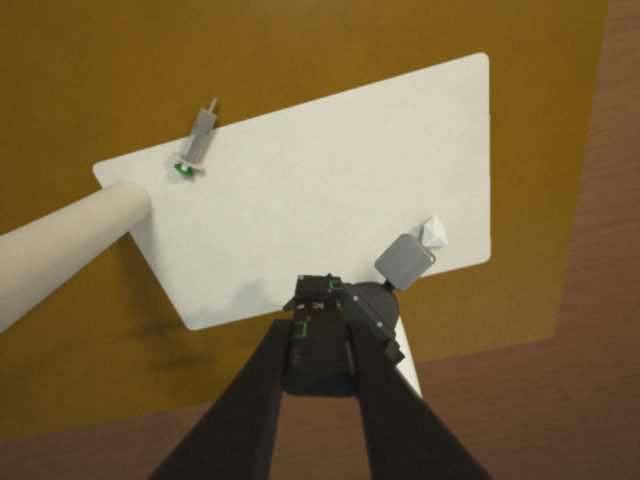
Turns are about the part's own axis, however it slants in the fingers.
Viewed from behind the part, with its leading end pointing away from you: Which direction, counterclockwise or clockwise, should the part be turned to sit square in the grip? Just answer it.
Counterclockwise
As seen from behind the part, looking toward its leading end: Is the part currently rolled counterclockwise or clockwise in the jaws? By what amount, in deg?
3 degrees clockwise
